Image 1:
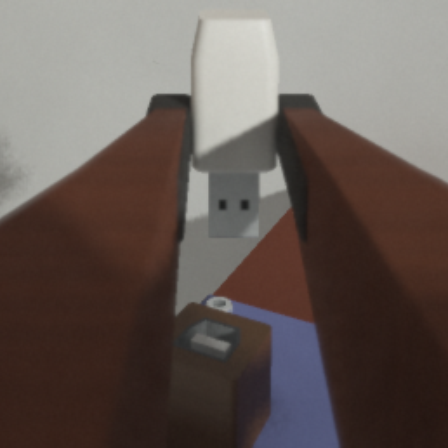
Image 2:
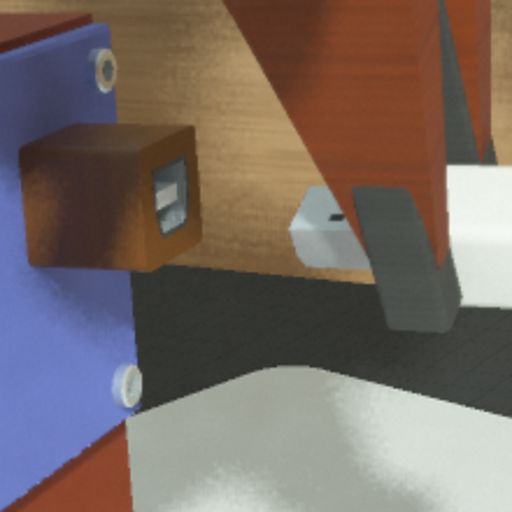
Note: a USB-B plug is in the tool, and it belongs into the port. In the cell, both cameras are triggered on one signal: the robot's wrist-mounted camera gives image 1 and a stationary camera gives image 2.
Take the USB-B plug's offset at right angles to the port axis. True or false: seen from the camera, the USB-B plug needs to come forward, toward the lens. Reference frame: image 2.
False

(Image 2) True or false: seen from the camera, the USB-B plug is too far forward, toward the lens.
True

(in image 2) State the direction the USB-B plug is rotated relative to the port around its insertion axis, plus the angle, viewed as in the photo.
counterclockwise, 27°

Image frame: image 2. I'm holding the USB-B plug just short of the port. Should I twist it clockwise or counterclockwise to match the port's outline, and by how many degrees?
Clockwise, 27 degrees.

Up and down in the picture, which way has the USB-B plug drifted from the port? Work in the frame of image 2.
Down

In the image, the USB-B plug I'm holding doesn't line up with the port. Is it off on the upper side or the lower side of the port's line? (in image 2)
lower
